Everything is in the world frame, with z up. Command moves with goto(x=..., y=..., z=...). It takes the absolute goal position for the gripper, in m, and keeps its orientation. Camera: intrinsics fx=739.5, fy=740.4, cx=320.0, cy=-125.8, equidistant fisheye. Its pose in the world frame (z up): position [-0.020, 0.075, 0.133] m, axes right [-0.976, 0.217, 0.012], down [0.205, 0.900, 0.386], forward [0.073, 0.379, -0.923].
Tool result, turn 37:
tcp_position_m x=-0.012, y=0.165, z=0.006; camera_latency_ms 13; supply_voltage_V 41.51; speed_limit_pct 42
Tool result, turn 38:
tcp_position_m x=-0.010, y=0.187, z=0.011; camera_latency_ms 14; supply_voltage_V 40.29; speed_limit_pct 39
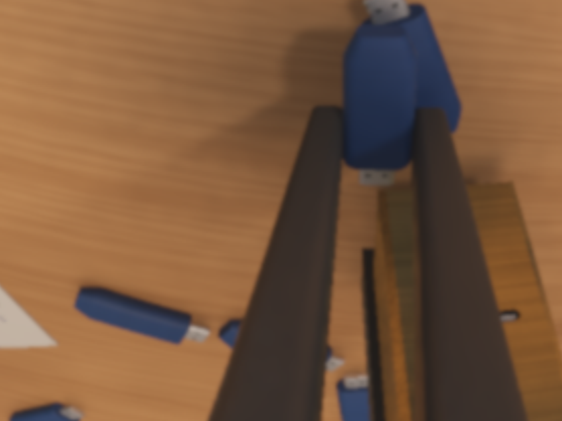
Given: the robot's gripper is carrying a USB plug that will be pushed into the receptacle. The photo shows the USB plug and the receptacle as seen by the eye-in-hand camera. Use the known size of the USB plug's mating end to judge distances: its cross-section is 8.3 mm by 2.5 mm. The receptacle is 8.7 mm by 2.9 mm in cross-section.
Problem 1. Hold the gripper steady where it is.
goto(x=-0.010, y=0.187, z=0.011)
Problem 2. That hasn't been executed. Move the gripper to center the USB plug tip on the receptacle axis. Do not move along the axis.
goto(x=-0.033, y=0.192, z=0.046)
